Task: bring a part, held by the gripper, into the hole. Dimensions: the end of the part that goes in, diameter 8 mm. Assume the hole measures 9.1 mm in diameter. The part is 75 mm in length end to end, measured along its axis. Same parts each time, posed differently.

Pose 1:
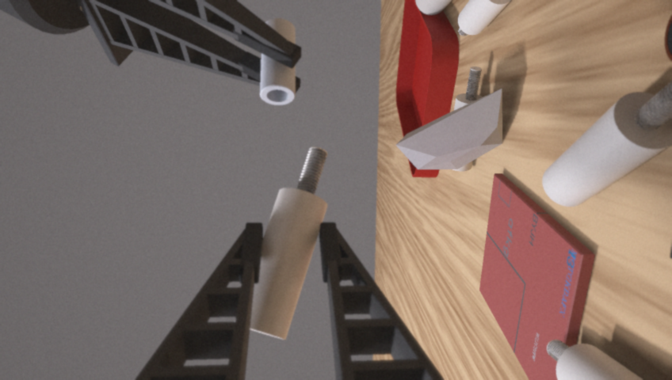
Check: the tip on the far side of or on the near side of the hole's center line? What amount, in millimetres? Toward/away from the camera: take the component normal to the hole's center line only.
8.6 mm to the far side
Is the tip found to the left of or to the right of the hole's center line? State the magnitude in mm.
16.9 mm right
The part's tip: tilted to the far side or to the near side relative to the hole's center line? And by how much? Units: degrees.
4 degrees to the near side
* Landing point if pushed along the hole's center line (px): [317, 107]
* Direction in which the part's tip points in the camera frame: [0.27, -0.90, 0.33]

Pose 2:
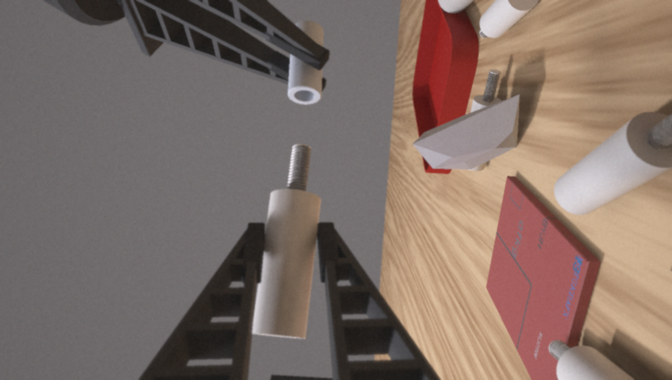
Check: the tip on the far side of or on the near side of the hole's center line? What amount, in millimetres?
0.4 mm to the far side
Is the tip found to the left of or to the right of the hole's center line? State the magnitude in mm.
0.0 mm
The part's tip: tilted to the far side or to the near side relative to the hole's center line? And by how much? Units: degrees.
3 degrees to the near side
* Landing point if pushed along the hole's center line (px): [304, 96]
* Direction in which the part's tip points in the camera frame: [0.09, -0.94, 0.32]

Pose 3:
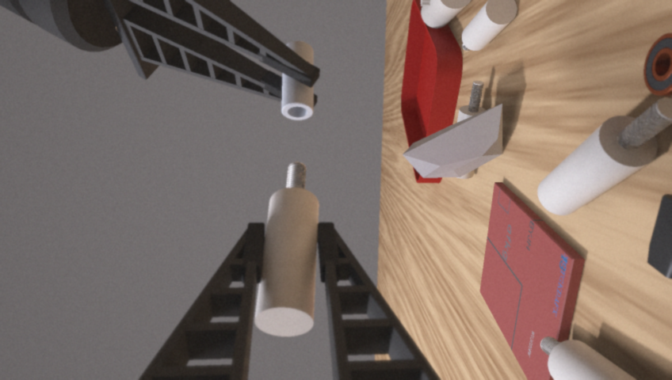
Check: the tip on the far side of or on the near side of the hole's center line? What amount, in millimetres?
4.6 mm to the far side
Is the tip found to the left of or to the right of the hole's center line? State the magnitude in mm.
0.2 mm right
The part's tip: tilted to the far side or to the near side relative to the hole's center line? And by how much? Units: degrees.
21 degrees to the far side
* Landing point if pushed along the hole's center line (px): [298, 117]
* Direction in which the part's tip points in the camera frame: [0.00, -0.72, 0.70]

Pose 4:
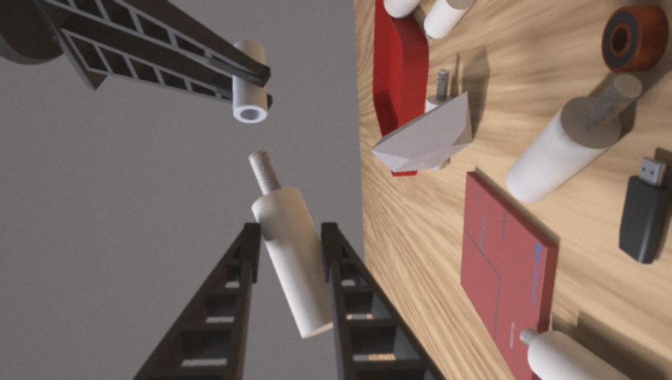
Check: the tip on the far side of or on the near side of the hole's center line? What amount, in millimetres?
0.6 mm to the near side
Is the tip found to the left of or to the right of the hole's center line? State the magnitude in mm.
2.3 mm right
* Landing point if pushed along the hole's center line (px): [256, 113]
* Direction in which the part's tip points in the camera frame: [-0.39, -0.86, 0.33]

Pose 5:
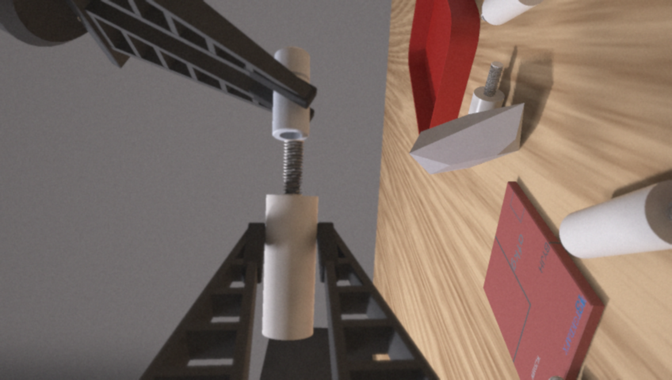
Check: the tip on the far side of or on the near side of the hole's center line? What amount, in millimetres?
0.1 mm to the near side
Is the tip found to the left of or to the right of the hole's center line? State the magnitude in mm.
1.4 mm right
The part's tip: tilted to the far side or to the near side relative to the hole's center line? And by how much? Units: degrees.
12 degrees to the near side
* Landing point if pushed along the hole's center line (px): [294, 135]
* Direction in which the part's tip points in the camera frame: [0.03, -1.00, 0.03]

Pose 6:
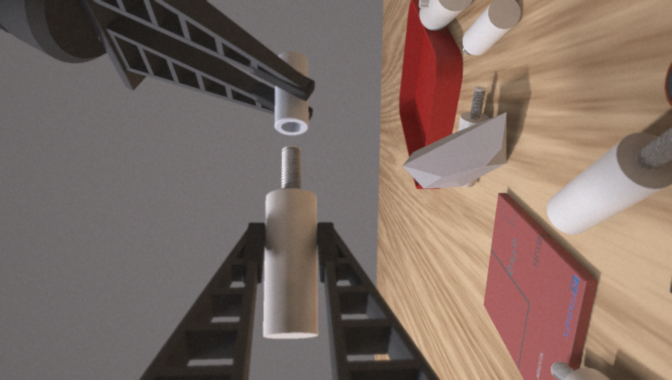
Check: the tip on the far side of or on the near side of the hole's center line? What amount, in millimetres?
0.0 mm
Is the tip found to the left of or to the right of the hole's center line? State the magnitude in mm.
0.0 mm
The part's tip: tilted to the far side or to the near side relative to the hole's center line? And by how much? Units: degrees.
0 degrees
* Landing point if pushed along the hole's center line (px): [291, 127]
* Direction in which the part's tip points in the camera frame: [-0.03, -0.92, 0.38]
